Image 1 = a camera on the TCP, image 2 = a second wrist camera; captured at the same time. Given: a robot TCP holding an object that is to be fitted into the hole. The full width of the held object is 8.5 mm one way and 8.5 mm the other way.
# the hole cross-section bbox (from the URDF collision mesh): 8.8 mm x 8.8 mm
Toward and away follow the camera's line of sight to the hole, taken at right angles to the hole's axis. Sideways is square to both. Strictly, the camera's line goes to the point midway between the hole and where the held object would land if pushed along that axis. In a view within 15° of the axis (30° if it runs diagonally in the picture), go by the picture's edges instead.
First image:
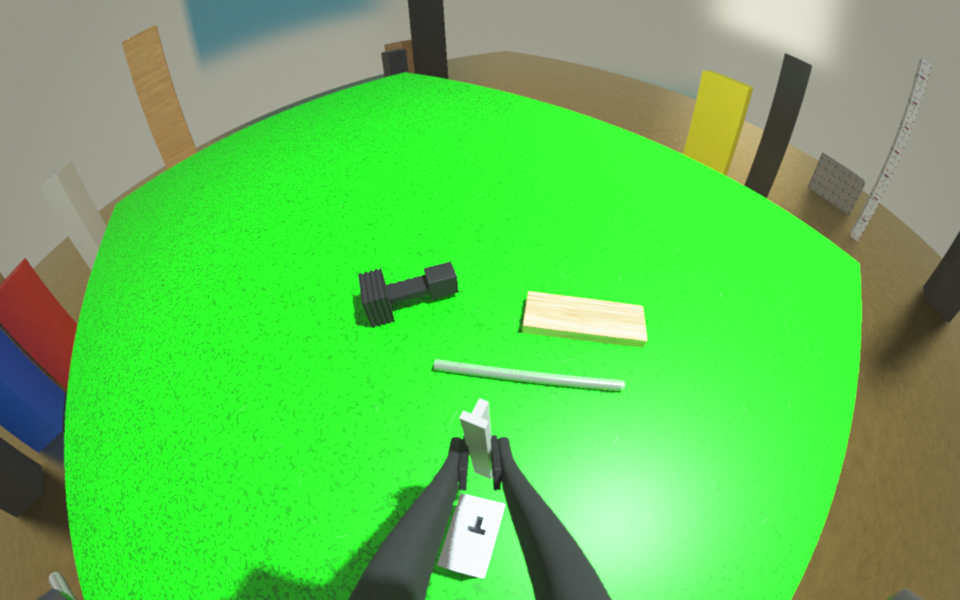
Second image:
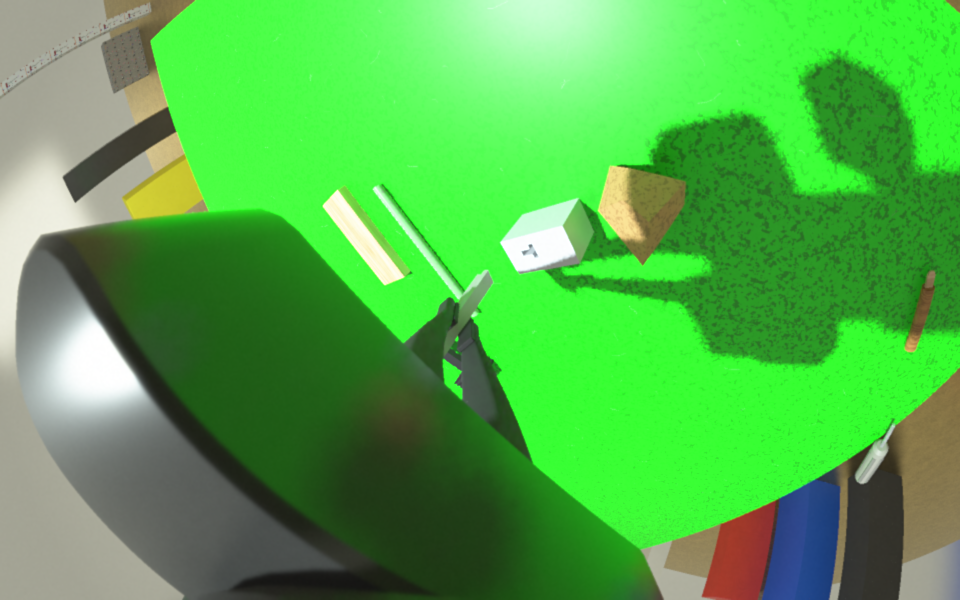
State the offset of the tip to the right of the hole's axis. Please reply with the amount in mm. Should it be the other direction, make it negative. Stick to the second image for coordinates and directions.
-11.6

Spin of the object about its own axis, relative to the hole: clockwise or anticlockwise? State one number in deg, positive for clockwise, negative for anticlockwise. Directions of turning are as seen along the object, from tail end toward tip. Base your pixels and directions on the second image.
10

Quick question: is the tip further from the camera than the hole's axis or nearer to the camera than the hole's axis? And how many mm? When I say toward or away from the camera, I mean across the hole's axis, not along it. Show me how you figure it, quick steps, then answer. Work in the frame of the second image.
Tip at (484, 276), hole at (528, 252)
Gap along the axis ≈ 11.2 mm
Pushed straight in, it lands at (493, 264)
Its miss has a component of 30.4 px further from the camera
Scale that way ≈ 1.31 px/mm
Offset = 30.4 / 1.31 = 23.2 mm
=> 23.2 mm further

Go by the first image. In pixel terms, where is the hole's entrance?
(477, 524)

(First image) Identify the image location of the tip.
(486, 468)

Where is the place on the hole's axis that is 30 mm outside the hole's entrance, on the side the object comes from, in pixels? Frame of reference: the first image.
(475, 516)

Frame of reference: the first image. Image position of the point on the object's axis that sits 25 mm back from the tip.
(484, 452)

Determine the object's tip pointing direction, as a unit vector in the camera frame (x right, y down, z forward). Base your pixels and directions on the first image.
[0.06, 0.67, 0.74]

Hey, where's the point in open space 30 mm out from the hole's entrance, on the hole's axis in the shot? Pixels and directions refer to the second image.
(504, 287)

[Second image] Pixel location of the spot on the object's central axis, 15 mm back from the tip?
(472, 294)

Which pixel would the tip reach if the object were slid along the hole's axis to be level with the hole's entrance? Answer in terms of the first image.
(487, 474)
